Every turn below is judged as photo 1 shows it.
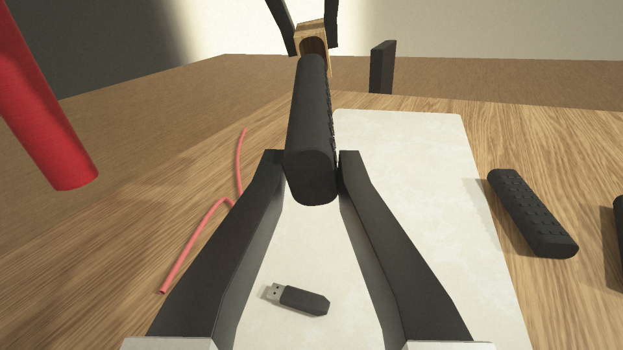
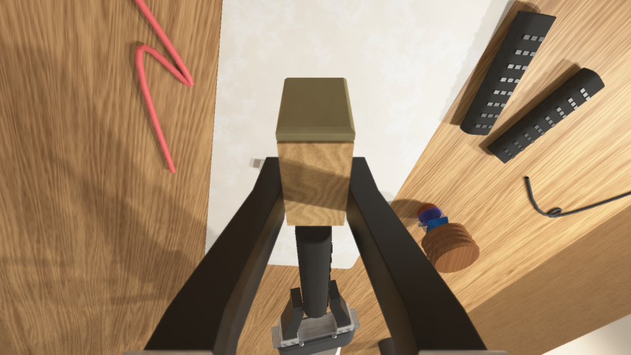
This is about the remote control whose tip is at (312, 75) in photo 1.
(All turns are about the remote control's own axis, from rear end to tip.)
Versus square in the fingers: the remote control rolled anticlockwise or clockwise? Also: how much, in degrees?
anticlockwise, 12°
